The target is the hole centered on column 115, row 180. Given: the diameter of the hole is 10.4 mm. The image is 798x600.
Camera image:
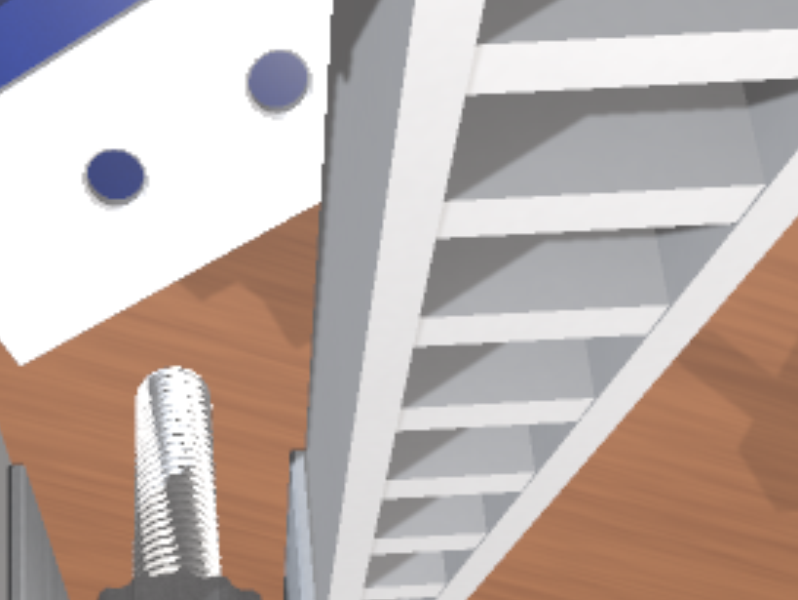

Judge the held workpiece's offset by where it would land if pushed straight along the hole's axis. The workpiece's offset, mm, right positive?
9.3 mm

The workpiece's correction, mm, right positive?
-9.3 mm

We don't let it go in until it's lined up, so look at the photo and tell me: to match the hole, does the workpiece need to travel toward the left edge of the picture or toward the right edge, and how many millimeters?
Toward the left edge, 9.3 mm

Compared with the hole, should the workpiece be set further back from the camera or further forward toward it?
Further back
